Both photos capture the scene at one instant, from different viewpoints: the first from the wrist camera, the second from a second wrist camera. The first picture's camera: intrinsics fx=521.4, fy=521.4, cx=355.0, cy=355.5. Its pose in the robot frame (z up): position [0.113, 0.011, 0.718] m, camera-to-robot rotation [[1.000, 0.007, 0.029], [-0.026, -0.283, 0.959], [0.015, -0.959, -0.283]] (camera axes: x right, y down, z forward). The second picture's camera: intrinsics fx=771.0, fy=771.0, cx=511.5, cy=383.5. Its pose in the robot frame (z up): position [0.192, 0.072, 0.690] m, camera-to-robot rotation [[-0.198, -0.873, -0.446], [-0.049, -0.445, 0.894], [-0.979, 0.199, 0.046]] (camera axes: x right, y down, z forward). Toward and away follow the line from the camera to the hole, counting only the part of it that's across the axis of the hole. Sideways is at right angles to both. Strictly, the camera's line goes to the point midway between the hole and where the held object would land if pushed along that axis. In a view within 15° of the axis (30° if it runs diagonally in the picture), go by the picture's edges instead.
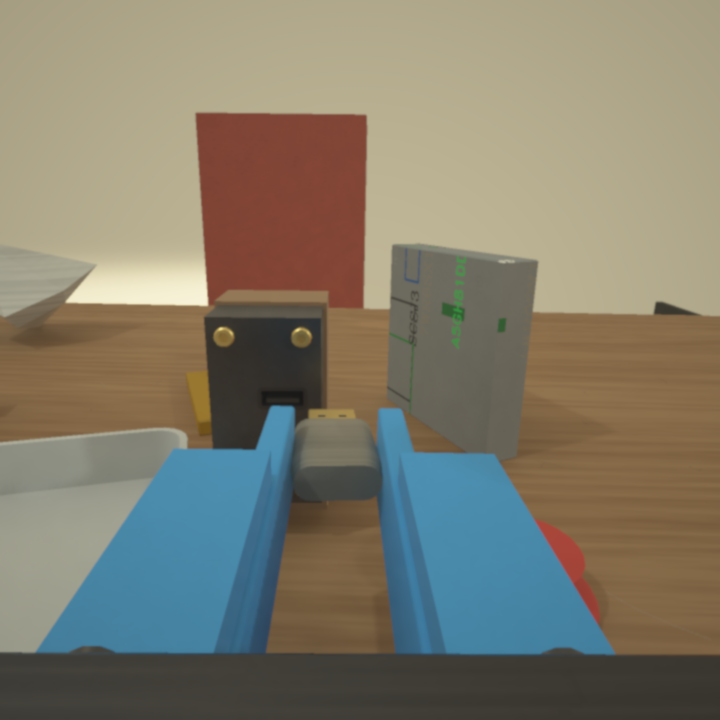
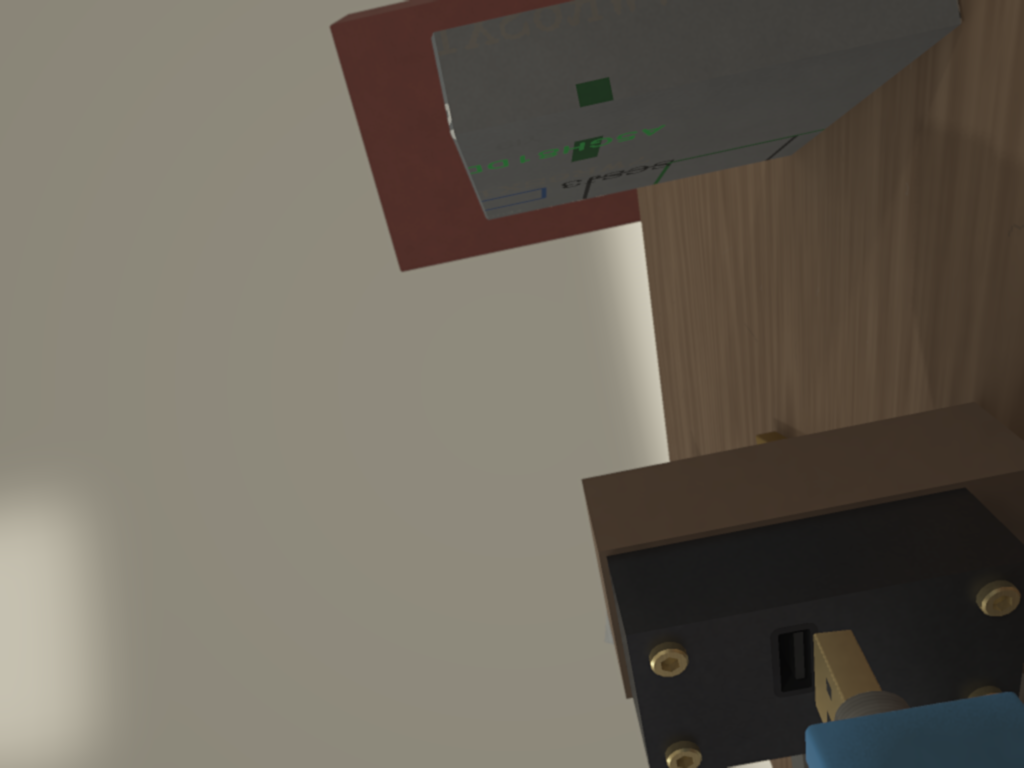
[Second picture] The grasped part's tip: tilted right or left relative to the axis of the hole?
right
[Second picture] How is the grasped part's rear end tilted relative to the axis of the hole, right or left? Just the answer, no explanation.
left
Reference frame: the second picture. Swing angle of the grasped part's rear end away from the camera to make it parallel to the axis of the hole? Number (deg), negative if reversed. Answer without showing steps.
4
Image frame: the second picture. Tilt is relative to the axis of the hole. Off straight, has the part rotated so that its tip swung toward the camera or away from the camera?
Away from the camera
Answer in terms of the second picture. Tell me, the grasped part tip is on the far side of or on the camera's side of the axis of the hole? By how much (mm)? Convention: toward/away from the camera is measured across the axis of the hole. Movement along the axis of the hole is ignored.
14 mm to the camera's side
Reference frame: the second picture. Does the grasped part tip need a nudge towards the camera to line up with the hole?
no
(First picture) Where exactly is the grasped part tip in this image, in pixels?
[331, 417]
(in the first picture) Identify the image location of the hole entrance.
[282, 398]
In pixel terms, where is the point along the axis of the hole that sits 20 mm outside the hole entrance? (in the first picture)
[273, 426]
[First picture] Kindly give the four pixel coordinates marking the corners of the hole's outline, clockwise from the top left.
[261, 390], [303, 391], [303, 406], [261, 406]
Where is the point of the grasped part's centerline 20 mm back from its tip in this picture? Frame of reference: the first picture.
[334, 445]
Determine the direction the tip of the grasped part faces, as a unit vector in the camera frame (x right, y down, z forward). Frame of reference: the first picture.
[-0.08, -0.20, 0.98]
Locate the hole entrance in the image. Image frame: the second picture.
[795, 661]
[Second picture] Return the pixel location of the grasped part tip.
[832, 667]
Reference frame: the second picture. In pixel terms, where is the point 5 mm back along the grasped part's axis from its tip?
[847, 699]
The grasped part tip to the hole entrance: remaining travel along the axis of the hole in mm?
14 mm
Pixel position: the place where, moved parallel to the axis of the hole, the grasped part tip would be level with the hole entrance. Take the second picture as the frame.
[789, 588]
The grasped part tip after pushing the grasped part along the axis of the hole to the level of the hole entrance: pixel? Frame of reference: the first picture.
[332, 397]
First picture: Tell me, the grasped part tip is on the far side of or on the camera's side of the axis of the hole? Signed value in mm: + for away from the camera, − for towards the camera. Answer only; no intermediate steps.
-3
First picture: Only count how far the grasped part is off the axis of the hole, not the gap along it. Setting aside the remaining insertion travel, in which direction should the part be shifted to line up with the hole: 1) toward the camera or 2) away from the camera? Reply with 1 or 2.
2
